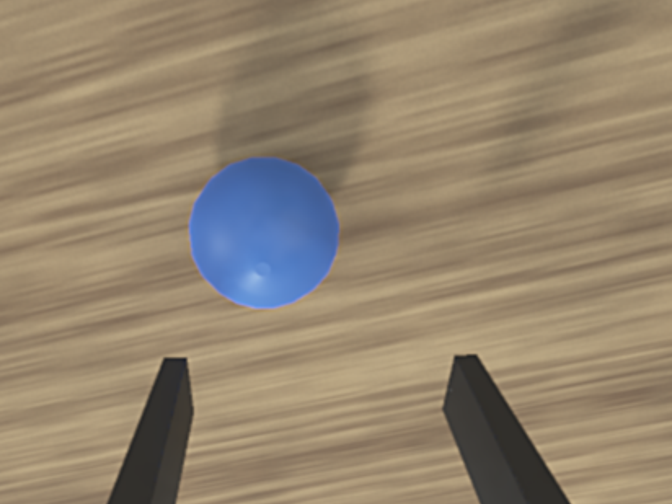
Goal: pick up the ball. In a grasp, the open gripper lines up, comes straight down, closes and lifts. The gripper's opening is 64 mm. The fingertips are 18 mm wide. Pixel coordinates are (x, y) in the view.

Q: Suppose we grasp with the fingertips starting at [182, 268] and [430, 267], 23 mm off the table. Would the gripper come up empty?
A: No.
